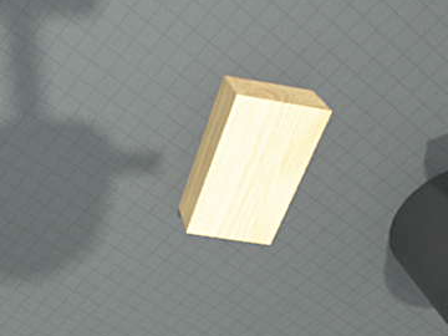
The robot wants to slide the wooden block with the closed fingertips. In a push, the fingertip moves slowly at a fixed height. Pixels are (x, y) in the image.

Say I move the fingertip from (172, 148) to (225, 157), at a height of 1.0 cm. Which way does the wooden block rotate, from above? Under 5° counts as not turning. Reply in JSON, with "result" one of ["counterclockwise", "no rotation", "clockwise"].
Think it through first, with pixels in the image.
In the image, it goes mostly right.
The center of mass is at (248, 163).
The push's line passes through the center of mass.
Pushing right, through the center of mass, slides it with almost no turn.
Answer: {"result": "no rotation"}
